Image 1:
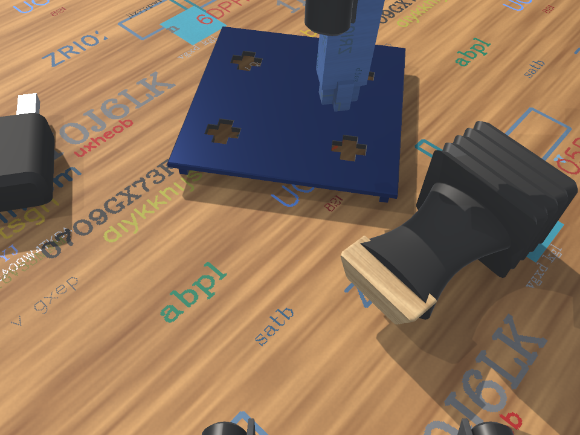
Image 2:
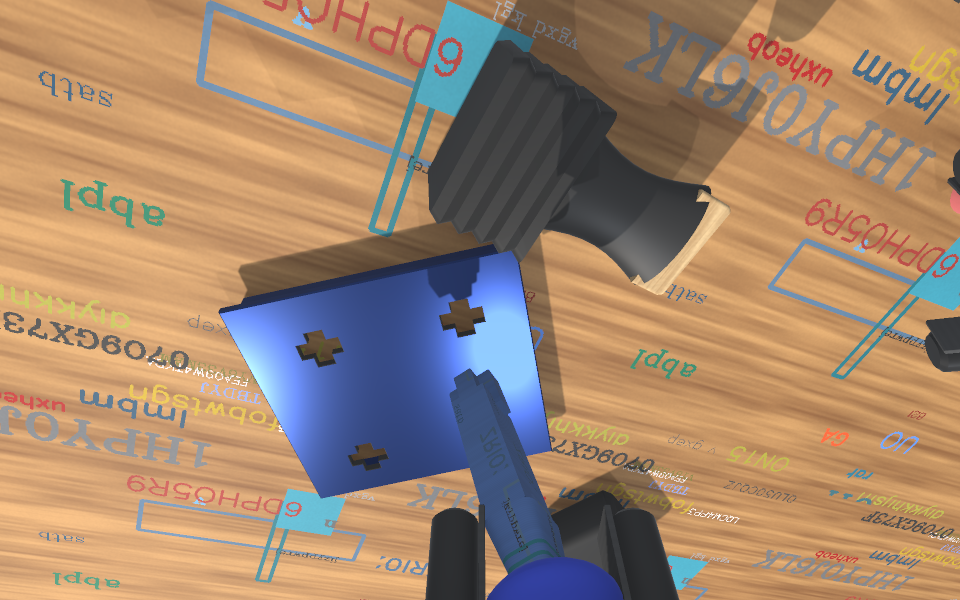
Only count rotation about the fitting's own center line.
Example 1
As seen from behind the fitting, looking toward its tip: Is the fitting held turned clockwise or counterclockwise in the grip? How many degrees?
counterclockwise, 30.5 degrees
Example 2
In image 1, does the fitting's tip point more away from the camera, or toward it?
away
